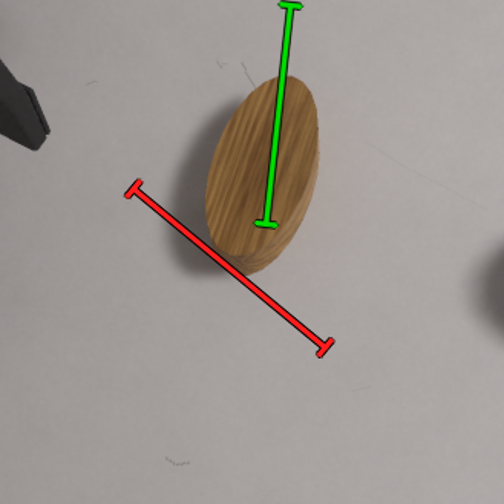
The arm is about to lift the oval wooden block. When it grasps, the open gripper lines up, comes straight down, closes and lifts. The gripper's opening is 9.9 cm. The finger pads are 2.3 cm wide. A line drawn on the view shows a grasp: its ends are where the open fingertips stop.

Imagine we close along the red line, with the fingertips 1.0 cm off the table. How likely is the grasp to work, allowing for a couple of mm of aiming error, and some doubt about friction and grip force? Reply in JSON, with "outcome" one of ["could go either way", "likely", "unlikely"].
{"outcome": "unlikely"}
